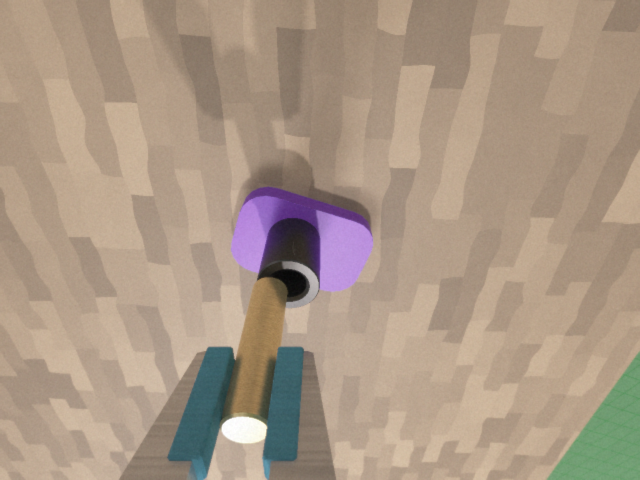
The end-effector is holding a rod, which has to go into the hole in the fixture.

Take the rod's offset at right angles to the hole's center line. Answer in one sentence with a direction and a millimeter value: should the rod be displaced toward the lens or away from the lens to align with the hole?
It should be displaced 1.4 mm toward the lens.
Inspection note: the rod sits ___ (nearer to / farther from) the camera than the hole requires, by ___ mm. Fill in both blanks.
Farther from, 1.4 mm
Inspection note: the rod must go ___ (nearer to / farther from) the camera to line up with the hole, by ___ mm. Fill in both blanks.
Nearer to, 1.4 mm
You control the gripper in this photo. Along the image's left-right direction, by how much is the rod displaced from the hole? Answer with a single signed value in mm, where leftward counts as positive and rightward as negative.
+5.1 mm
